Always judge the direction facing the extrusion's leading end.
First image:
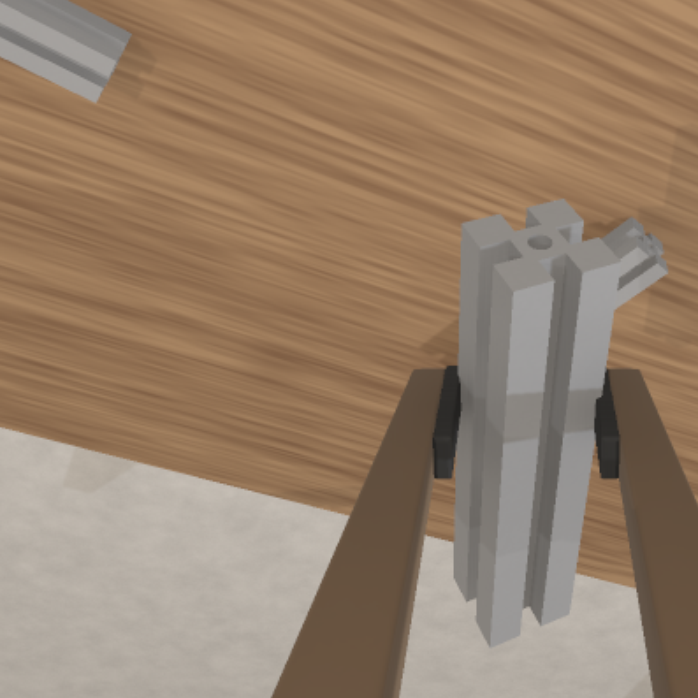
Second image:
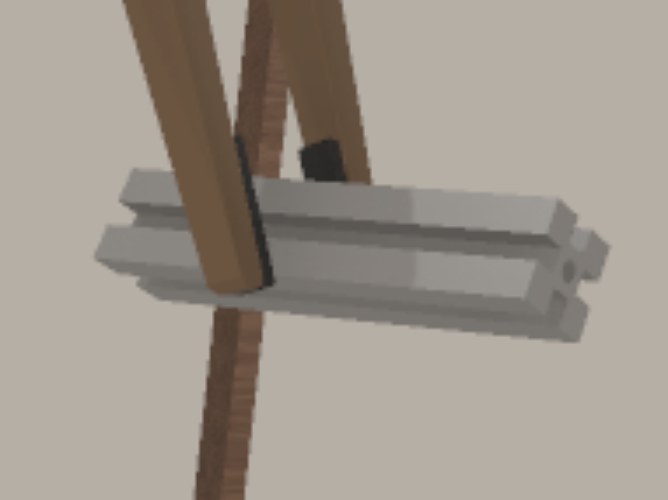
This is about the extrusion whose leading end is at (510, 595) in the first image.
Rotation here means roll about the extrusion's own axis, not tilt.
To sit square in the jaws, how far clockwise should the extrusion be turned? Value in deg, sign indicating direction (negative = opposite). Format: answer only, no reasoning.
-27
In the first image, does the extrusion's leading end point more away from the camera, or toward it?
Away
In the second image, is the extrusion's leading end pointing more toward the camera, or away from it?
Toward
